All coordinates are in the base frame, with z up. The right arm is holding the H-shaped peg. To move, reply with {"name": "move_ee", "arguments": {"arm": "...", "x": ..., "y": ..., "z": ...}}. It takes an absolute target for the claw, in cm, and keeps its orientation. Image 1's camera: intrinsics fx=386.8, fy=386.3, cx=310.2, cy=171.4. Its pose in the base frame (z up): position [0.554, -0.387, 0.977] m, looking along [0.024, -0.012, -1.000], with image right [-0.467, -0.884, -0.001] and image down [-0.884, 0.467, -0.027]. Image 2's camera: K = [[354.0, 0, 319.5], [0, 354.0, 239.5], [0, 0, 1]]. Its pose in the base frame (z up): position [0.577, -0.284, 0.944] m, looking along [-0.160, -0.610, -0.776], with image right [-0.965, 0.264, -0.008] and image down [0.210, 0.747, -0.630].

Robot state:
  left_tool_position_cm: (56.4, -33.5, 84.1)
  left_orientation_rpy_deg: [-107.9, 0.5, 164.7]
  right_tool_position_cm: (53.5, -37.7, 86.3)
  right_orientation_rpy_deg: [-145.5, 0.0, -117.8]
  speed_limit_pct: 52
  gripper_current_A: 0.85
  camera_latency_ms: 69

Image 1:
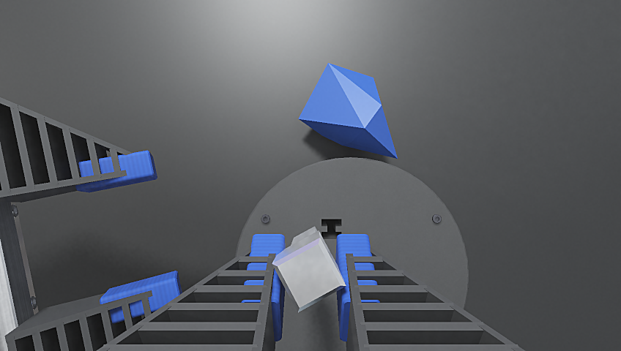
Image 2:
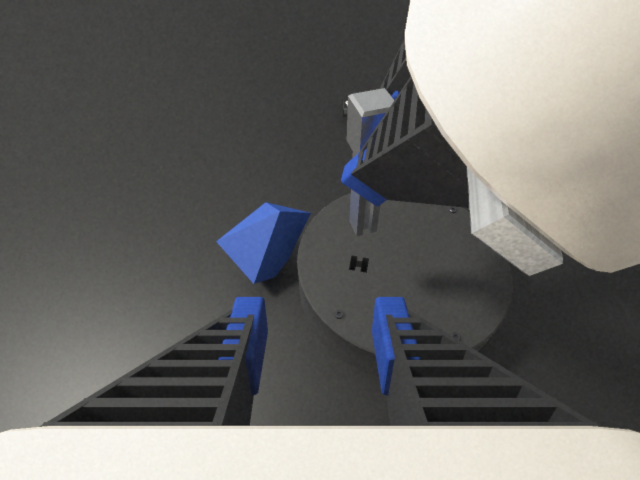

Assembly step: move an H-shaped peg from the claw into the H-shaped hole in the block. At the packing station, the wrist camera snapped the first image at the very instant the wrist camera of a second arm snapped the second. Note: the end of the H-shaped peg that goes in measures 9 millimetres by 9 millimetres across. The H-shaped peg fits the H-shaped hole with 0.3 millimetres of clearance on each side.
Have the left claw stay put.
{"name": "move_ee", "arguments": {"arm": "left", "x": 56.4, "y": -33.5, "z": 84.1}}

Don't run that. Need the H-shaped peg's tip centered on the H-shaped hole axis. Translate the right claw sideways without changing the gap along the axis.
{"name": "move_ee", "arguments": {"arm": "right", "x": 53.0, "y": -38.6, "z": 86.3}}

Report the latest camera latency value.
69 ms
